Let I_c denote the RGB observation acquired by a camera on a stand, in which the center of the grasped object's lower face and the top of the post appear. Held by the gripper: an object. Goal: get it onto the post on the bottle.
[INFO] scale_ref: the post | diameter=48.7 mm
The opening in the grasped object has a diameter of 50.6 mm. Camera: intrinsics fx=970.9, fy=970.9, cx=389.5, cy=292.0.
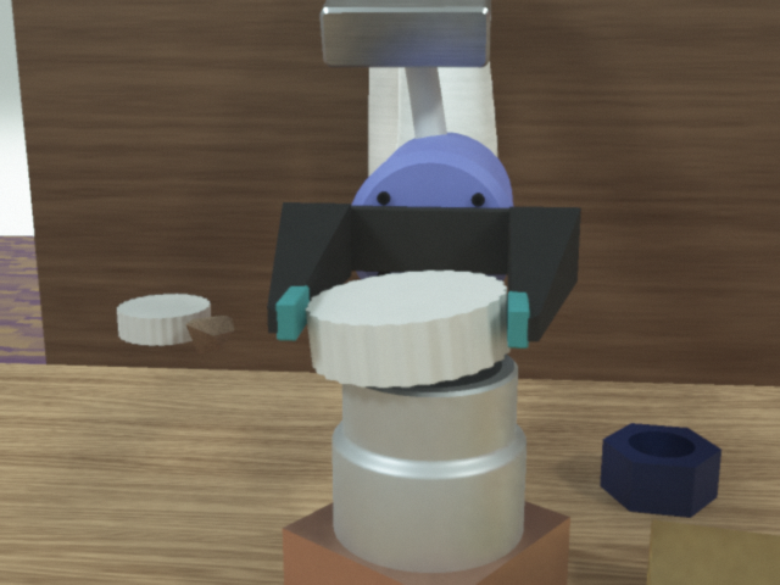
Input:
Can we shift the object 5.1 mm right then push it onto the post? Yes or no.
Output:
No. Swing the object's upper end 5.9° right, pivoting on its leading end. Then make that move, and push it straight on.
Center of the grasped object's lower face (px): (411, 352)
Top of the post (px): (429, 362)
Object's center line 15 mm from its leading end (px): (406, 299)
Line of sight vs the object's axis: 72.0°
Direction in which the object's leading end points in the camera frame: [0.10, 0.96, 0.25]
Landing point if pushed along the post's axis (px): (411, 362)
